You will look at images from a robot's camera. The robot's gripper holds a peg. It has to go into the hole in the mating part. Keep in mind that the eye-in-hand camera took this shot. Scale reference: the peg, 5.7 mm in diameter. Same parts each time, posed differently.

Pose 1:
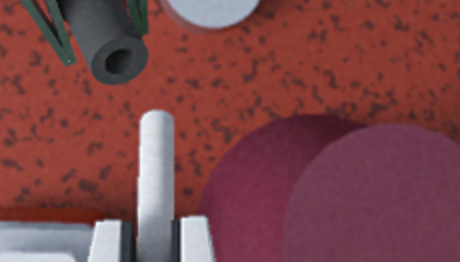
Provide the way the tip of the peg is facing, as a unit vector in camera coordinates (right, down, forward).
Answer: [-0.02, -0.69, 0.72]

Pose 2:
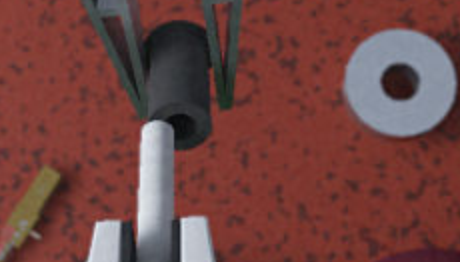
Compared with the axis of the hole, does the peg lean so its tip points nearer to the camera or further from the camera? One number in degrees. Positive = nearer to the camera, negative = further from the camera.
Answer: 0.0
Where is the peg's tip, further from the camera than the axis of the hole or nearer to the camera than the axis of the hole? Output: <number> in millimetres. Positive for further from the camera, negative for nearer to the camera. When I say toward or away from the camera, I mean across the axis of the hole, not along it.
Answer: 0.3
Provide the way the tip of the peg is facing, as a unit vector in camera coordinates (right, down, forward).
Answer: [-0.02, -0.61, 0.79]

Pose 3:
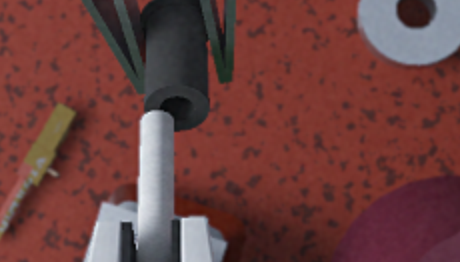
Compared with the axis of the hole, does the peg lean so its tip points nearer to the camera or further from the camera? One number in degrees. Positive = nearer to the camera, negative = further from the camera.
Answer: 0.0
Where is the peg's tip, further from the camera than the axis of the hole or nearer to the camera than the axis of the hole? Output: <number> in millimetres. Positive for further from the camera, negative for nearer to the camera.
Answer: 2.5
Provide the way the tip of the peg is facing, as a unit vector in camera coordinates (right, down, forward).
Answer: [-0.02, -0.69, 0.72]

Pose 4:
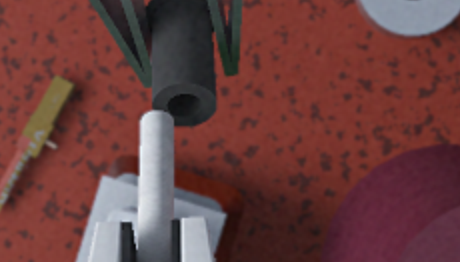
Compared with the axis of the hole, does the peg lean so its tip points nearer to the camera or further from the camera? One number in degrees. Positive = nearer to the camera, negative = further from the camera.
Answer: -2.8
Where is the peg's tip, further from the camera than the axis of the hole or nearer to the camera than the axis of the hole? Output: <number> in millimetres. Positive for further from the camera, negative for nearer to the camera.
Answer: 1.9
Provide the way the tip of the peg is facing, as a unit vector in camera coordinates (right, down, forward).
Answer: [-0.02, -0.69, 0.72]

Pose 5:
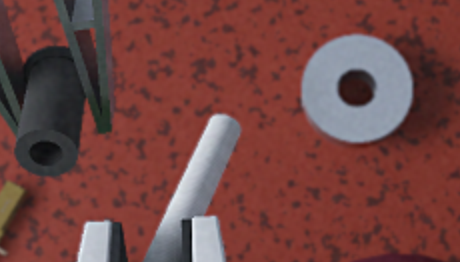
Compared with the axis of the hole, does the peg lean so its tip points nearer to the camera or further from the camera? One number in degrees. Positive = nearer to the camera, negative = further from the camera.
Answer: 8.5
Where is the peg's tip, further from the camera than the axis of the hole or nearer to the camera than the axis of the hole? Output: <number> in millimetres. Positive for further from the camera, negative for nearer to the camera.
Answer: -10.3
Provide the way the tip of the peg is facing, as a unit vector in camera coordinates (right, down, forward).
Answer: [0.33, -0.66, 0.67]

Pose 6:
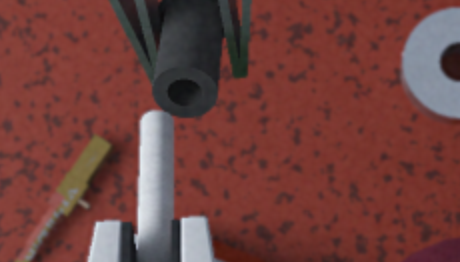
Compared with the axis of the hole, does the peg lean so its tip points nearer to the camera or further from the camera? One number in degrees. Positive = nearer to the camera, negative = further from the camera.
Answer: 4.0
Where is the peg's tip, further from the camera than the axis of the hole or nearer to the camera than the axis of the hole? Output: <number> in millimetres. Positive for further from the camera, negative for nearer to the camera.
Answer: 6.2
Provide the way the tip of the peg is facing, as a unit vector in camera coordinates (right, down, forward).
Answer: [-0.02, -0.69, 0.72]
